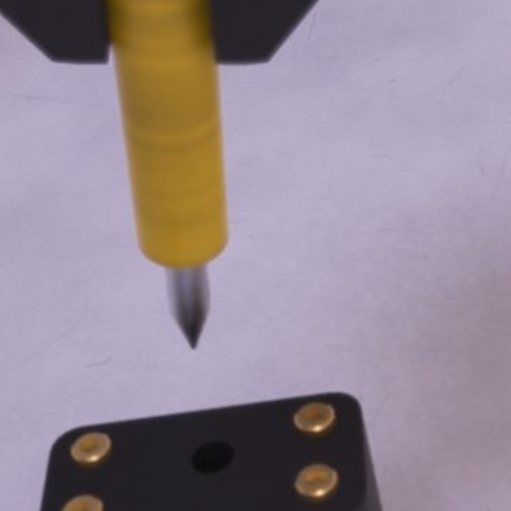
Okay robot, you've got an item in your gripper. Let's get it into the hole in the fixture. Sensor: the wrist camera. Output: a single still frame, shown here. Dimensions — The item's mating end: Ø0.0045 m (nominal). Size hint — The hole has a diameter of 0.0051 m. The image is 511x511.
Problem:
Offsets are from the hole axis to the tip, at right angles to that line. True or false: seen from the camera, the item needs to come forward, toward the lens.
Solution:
True

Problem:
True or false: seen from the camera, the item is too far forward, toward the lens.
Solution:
False

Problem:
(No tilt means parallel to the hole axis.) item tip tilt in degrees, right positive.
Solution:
-7

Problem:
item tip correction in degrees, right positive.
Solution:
7

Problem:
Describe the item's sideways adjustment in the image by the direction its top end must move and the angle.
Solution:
Left, 7°

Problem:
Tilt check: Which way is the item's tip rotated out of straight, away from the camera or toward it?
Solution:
The tip is rotated 11° away from the camera.

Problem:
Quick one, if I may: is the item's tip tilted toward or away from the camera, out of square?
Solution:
Away

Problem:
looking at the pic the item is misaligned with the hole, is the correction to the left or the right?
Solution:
to the left
